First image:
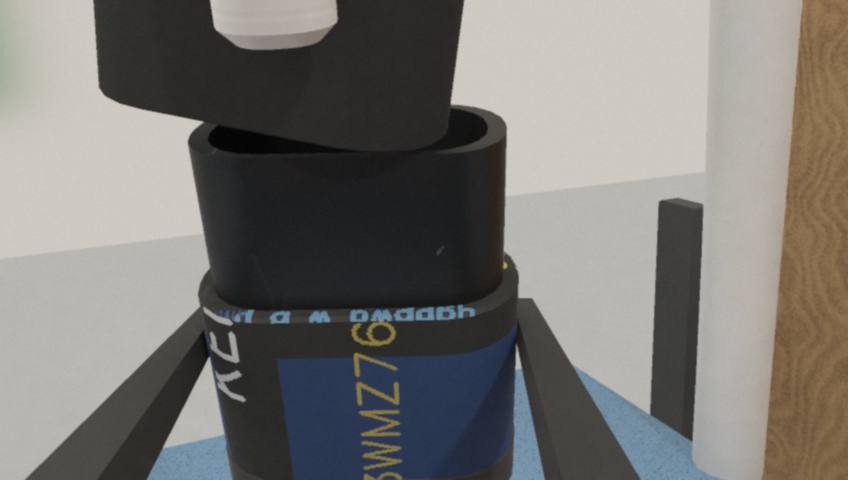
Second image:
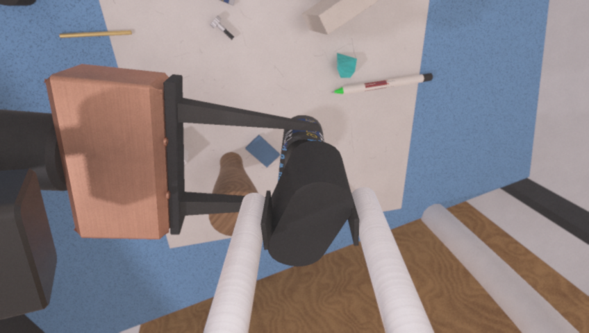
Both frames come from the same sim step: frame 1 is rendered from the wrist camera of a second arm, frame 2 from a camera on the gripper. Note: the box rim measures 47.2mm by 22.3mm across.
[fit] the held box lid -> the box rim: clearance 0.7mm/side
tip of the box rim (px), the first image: (349, 128)
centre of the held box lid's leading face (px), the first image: (275, 105)
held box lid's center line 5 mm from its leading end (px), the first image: (276, 72)
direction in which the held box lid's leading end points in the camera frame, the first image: [-0.12, 0.90, 0.42]
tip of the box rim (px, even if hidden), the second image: (301, 196)
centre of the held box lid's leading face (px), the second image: (305, 182)
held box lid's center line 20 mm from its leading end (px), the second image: (306, 208)
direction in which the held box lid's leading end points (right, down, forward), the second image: [-0.02, -0.56, 0.83]
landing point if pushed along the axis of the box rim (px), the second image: (304, 179)
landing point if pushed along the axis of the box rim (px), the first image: (278, 129)
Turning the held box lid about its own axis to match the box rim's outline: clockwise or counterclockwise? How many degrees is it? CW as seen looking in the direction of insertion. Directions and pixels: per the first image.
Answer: 14° counterclockwise
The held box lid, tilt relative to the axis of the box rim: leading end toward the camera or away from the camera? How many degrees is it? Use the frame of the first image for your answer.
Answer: 1° toward
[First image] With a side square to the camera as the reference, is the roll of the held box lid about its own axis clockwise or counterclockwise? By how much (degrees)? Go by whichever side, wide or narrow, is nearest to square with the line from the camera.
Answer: 24° clockwise
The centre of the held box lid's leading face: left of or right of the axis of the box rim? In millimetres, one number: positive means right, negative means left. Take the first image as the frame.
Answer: -10.5
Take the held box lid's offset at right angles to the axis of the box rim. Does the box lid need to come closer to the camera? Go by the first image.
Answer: Yes.
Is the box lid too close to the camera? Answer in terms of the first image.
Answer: No.
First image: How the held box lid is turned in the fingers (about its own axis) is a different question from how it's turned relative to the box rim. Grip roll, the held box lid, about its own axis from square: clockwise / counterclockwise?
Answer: clockwise
